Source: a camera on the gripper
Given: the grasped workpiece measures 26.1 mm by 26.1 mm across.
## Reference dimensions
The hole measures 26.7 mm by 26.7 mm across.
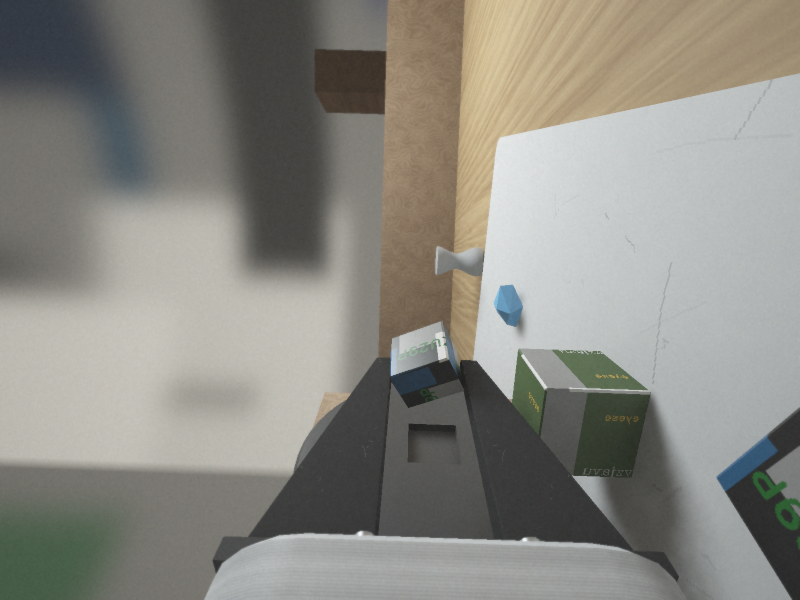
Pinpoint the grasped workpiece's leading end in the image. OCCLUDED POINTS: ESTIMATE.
(434, 378)

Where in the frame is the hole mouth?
(433, 442)

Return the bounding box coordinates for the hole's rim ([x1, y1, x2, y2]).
[407, 423, 461, 464]

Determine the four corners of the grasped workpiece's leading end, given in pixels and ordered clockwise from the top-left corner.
(409, 368), (455, 353), (463, 391), (410, 407)

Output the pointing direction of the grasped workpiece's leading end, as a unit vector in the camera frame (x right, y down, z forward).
[0.40, 0.77, 0.49]

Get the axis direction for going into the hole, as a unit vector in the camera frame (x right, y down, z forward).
[-0.03, 0.91, 0.40]

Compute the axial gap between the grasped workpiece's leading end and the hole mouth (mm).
45.3

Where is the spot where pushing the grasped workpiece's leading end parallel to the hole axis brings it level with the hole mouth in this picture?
(429, 451)

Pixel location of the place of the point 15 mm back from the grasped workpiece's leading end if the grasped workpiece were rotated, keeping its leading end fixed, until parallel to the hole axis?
(436, 351)

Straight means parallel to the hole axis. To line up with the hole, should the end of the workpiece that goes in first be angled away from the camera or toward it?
toward

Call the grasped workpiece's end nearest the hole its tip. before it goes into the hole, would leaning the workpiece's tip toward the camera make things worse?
no

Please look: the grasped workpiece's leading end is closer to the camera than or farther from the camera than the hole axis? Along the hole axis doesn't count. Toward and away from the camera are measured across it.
closer

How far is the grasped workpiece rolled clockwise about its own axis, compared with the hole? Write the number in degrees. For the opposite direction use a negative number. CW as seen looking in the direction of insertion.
-0.3

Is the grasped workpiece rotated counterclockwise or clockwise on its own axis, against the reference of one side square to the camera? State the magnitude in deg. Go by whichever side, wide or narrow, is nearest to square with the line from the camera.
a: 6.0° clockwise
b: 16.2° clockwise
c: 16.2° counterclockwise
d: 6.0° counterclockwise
b

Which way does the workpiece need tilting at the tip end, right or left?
Left
